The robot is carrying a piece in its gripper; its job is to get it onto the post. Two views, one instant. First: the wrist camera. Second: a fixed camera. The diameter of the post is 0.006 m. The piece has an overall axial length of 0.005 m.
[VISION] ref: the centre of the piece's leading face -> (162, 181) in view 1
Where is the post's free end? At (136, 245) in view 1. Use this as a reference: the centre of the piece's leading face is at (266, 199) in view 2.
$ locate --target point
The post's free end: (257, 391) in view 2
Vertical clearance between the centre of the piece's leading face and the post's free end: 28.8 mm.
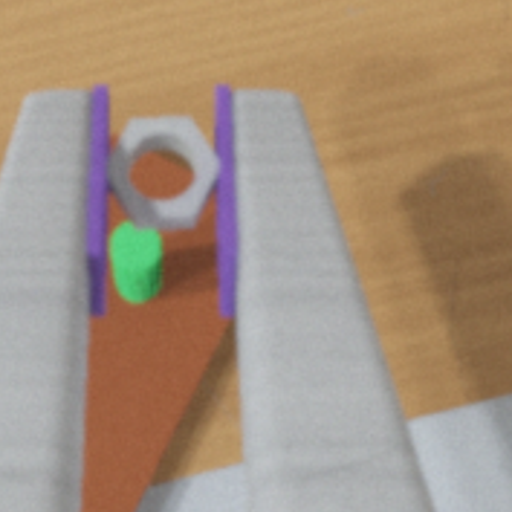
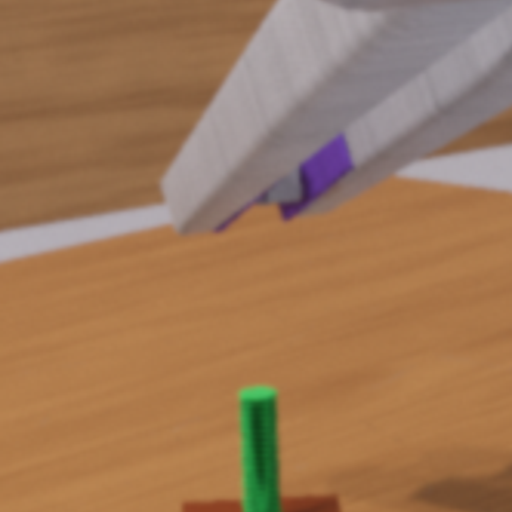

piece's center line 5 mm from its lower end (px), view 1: (162, 167)

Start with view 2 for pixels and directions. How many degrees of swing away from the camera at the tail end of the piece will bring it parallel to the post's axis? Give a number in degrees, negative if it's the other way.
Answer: -1

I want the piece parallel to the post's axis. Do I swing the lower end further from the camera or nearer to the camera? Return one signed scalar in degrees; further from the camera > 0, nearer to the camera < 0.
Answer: 1

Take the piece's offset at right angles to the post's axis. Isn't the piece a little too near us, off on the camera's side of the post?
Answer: No

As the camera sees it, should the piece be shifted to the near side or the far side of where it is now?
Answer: the near side
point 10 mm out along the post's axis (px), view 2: (255, 326)
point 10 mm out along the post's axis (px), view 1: (134, 226)

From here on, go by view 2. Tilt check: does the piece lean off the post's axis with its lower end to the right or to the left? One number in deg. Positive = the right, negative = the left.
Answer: 1
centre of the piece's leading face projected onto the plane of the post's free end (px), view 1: (161, 242)
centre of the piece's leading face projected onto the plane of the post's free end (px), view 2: (273, 387)

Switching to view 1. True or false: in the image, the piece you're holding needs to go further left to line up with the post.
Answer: True

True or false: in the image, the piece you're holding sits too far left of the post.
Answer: False
